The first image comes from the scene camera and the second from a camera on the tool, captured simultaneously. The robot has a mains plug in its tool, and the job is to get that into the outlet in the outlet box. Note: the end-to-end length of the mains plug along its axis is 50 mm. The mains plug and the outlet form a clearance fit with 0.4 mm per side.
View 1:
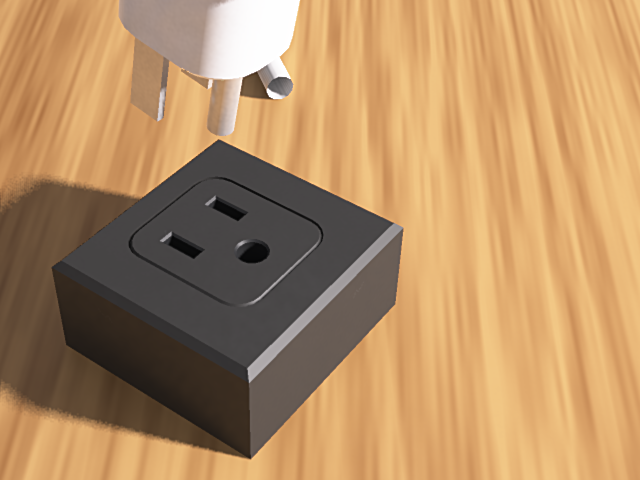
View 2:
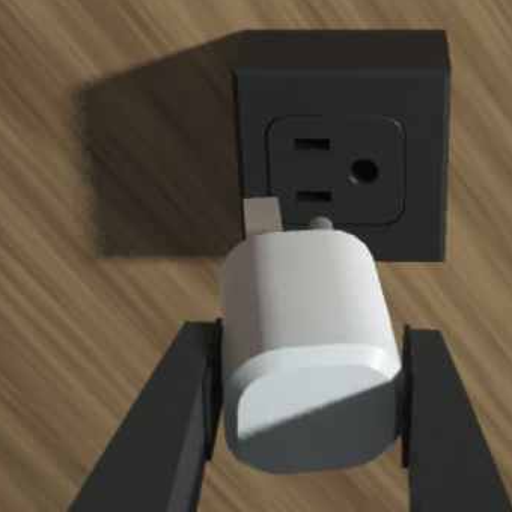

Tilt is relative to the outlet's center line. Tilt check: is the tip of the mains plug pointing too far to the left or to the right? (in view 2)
left
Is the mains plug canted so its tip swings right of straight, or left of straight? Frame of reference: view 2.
Left
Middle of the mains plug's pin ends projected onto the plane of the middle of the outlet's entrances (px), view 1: (200, 215)
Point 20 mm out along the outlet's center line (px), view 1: (223, 151)
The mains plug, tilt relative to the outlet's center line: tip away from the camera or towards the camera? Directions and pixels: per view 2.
Away
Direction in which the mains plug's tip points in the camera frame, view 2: [-0.14, -0.39, 0.91]
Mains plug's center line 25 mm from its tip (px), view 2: (300, 310)
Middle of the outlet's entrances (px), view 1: (226, 237)
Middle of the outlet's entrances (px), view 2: (335, 171)
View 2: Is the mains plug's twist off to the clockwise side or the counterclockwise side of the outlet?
clockwise
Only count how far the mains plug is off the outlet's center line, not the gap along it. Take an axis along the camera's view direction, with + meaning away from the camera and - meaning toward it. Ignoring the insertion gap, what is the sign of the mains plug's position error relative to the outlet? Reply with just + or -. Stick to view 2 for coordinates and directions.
-
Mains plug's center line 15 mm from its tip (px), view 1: (203, 41)
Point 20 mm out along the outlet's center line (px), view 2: (330, 225)
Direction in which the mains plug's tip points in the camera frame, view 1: [-0.18, 0.66, 0.73]
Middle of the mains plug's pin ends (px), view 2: (288, 228)
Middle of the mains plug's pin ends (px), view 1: (194, 110)
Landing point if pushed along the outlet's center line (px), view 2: (298, 163)
